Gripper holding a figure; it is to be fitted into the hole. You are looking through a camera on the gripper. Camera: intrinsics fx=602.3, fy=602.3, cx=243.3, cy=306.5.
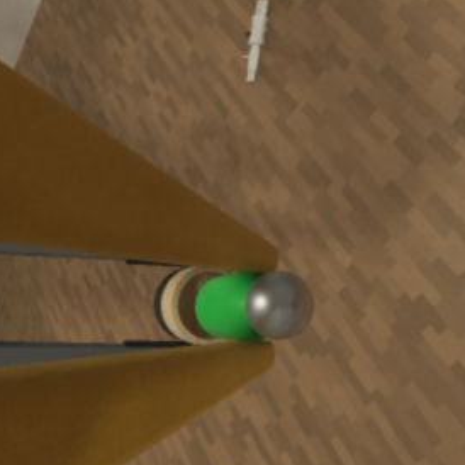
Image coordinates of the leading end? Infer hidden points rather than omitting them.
(224, 307)

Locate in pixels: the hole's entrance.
(210, 305)

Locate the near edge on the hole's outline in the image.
(177, 303)

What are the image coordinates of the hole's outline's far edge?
(242, 307)

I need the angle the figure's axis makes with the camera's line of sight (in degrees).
20°

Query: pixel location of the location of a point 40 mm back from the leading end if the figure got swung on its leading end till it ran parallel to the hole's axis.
(289, 311)

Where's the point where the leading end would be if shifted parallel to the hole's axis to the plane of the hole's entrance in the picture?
(198, 305)

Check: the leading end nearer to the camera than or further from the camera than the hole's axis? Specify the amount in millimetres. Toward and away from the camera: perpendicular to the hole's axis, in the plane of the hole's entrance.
nearer, 4.0 mm

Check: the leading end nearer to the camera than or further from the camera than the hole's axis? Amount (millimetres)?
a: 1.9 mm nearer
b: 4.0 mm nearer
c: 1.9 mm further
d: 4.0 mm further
b

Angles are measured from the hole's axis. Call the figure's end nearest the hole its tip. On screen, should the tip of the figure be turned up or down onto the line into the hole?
up

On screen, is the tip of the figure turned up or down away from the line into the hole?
down
